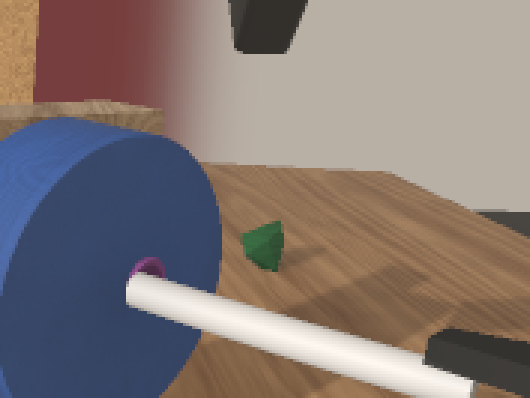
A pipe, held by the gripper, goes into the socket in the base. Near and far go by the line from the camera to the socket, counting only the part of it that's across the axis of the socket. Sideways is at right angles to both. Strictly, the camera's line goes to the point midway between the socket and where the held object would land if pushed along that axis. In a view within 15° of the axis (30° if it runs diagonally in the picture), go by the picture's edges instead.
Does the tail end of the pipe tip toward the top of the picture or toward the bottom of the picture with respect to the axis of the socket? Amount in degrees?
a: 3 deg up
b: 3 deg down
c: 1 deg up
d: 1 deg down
a
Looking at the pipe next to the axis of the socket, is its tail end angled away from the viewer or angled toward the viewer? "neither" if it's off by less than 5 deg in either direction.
away
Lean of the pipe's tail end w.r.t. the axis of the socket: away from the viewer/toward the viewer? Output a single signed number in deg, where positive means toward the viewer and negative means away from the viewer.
-6
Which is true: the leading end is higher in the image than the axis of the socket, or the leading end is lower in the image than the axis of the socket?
lower
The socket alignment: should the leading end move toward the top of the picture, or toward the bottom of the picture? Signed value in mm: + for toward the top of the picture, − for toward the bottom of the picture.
2.5
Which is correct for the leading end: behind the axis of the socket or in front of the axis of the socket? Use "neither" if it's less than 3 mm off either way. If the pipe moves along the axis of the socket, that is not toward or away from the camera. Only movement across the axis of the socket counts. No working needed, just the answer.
in front
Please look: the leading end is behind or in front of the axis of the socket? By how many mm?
5.0 mm in front
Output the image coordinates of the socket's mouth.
x=148, y=284
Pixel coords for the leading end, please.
x=136, y=289
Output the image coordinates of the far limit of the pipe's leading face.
x=144, y=292
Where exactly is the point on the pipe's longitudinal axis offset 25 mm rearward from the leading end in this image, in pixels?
x=218, y=316
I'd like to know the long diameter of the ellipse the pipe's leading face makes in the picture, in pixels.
35
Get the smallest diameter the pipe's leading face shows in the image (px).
19
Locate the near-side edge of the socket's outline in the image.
x=136, y=279
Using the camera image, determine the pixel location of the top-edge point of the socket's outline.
x=155, y=265
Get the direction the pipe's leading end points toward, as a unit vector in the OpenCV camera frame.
[-0.75, -0.16, 0.64]
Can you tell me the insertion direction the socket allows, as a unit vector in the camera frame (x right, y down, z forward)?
[-0.67, -0.17, 0.72]
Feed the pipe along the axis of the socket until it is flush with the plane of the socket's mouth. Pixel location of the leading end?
x=133, y=288
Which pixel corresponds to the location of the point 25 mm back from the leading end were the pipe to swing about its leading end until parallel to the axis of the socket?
x=212, y=318
